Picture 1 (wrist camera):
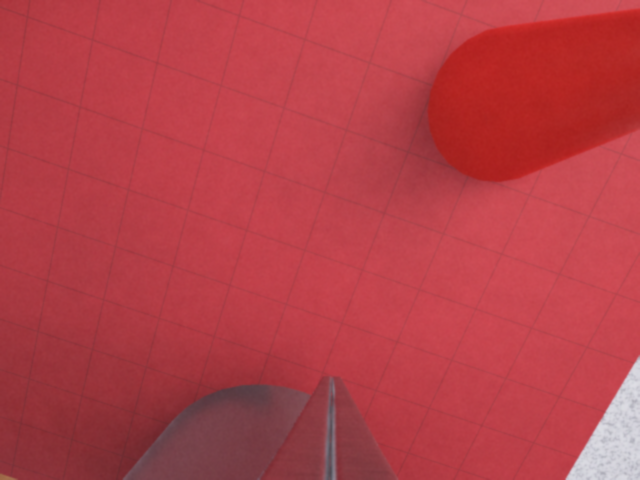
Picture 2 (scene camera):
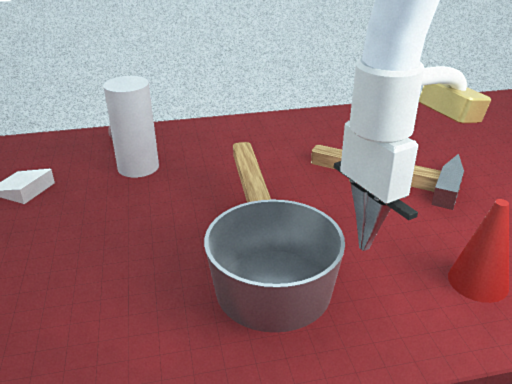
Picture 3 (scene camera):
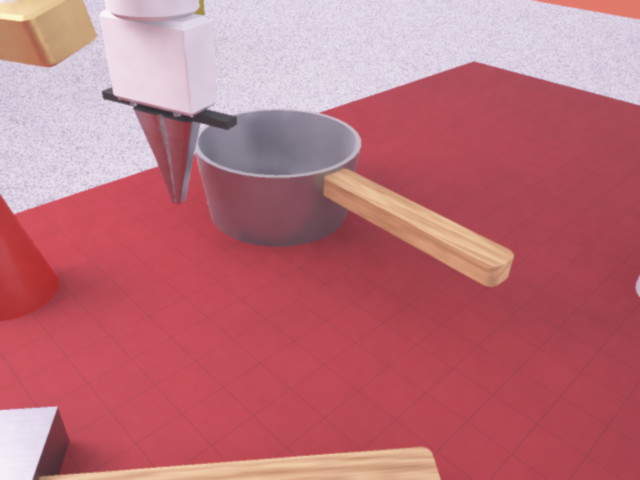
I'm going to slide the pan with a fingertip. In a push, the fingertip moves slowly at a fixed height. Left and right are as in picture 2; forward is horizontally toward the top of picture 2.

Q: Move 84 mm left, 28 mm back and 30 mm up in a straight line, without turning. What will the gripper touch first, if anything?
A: The pan
